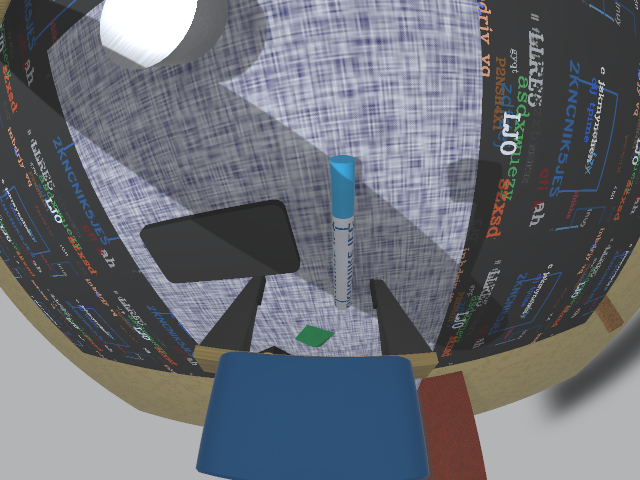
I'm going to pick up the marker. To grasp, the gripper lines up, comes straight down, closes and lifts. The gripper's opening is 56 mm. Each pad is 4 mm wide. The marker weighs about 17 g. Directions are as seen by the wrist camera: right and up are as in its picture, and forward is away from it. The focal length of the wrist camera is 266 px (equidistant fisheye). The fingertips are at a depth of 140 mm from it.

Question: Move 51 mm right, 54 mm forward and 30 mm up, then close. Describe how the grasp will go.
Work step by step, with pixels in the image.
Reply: Open fingertips: (349, 226) and (420, 229)
Their height above the table: 7 mm
Way in: a finger hits the marker at (343, 232).
Answer: A finger hits the marker on the way in.
